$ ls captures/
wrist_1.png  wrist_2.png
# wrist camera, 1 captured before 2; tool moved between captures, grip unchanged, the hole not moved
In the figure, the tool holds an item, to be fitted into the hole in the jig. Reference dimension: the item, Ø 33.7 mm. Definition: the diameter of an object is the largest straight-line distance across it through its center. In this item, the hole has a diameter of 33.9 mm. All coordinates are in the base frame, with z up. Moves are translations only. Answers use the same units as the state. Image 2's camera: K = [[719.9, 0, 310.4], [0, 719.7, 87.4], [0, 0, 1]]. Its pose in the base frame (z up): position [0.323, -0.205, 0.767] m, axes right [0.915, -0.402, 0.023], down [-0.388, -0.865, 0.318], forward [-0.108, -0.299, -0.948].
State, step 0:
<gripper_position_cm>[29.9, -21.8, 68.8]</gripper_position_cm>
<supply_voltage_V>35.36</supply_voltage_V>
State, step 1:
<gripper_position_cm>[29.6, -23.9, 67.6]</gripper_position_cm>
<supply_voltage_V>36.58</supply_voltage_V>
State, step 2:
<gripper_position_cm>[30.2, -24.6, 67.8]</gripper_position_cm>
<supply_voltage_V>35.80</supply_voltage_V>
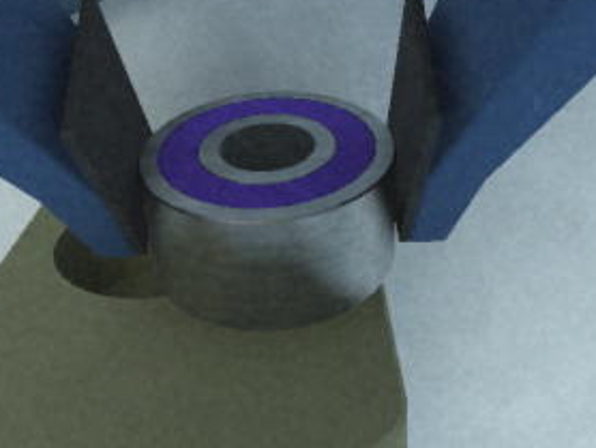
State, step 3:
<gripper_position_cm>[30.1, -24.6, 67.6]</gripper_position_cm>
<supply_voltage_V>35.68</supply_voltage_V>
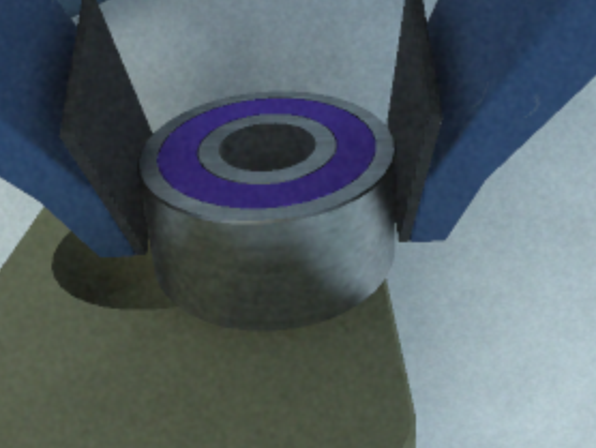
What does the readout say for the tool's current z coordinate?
67.6 cm
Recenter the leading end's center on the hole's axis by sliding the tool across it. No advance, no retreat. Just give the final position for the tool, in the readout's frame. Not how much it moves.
[28.6, -24.0, 66.9]
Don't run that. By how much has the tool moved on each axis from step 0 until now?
[0.2, -2.8, -1.2]
